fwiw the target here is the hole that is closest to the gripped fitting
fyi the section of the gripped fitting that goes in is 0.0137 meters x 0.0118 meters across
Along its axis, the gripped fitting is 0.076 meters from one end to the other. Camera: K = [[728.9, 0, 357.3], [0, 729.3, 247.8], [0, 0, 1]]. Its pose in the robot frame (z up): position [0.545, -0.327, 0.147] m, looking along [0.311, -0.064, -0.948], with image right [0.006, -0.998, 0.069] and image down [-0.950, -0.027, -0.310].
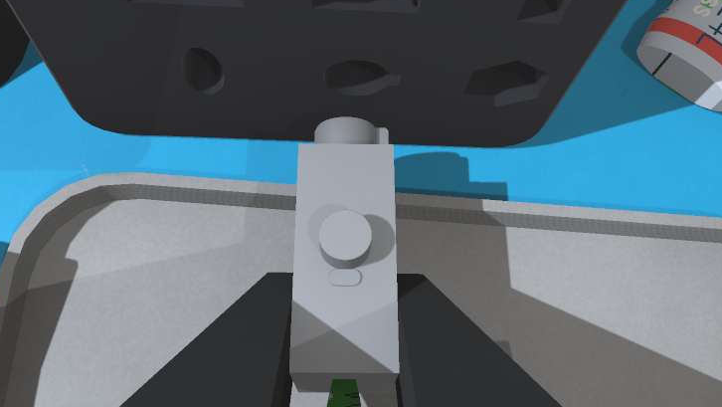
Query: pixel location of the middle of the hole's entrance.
[356, 78]
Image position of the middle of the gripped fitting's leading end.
[346, 131]
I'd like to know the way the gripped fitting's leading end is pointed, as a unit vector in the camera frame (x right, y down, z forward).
[0.00, -0.95, 0.31]
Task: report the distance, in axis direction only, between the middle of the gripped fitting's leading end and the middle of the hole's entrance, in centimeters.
0.89 cm
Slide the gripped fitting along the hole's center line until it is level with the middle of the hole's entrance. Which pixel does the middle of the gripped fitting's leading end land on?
[346, 89]
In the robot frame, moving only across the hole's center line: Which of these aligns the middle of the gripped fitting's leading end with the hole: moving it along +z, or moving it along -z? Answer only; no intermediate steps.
+z
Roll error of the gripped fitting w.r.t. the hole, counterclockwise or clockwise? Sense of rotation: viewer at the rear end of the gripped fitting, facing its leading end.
counterclockwise
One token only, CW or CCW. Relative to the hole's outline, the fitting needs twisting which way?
CW
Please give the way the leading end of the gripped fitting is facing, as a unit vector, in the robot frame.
[1.00, 0.00, 0.00]
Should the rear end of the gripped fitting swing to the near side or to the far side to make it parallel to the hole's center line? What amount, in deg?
0°
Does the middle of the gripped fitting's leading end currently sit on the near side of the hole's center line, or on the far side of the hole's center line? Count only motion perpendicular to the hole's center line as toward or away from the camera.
far side
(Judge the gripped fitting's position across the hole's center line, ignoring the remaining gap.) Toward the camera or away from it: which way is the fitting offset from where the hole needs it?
Away
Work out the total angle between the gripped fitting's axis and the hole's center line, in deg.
0°
